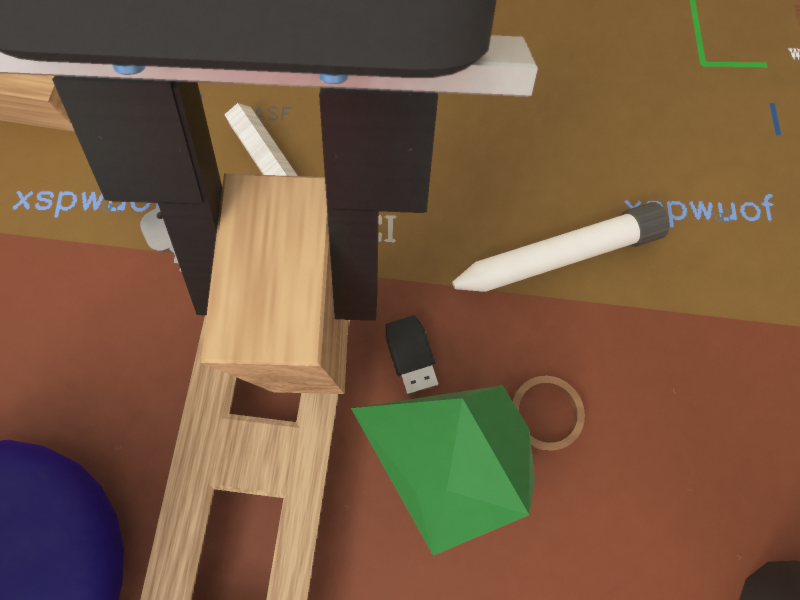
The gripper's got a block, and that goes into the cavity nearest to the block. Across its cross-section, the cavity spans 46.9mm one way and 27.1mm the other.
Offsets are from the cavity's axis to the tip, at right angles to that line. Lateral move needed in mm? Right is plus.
-18.3 mm
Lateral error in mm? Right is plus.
18.3 mm
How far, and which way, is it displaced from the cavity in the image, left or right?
18.3 mm right
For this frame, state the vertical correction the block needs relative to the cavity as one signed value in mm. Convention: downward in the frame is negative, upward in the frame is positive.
-8.0 mm
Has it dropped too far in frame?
No
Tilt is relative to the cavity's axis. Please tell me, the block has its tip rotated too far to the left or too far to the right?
Too far to the left.
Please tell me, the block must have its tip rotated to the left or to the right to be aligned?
To the right.
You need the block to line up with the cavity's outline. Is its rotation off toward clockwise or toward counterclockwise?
It's off toward counterclockwise.
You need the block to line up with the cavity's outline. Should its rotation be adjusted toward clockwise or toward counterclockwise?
It should be adjusted toward clockwise.
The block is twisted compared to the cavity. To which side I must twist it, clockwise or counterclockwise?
Clockwise
